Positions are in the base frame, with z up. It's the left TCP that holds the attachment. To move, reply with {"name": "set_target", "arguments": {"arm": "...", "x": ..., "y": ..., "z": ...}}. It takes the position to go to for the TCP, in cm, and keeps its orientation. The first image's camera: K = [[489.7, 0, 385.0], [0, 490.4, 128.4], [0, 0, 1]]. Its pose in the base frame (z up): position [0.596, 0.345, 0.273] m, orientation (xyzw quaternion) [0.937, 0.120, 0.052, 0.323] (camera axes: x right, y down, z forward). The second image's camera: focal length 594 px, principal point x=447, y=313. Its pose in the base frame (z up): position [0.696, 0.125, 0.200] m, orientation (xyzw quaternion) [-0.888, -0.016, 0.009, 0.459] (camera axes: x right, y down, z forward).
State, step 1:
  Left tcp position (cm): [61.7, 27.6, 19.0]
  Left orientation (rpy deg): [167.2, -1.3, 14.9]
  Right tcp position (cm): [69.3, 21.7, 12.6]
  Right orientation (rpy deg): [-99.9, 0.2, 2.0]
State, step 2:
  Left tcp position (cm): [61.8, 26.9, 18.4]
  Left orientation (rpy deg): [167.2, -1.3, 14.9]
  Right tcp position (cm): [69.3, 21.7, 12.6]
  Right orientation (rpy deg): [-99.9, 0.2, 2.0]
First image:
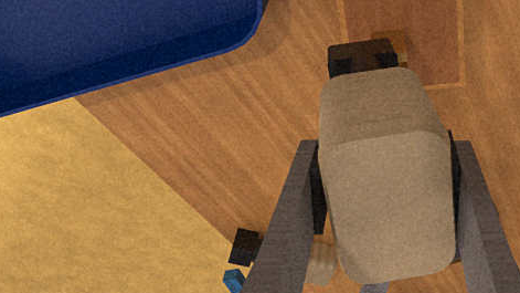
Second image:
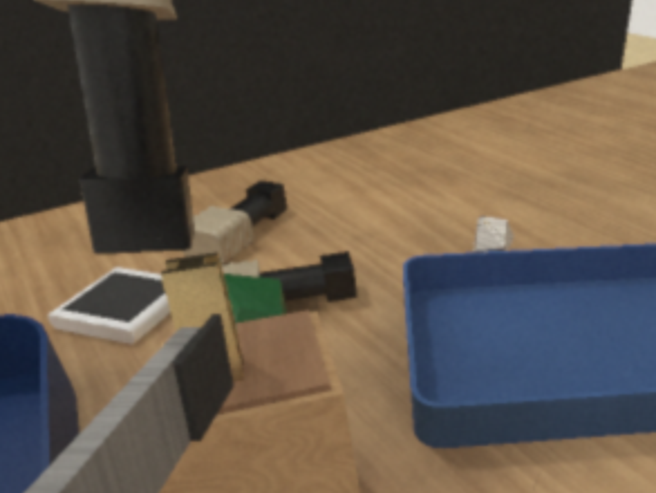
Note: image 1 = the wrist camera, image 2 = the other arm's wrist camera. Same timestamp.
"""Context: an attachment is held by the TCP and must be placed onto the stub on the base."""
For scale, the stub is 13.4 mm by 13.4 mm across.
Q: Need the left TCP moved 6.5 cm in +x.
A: {"name": "set_target", "arguments": {"arm": "left", "x": 68.3, "y": 26.9, "z": 18.4}}
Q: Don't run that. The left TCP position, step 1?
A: [61.7, 27.6, 19.0]
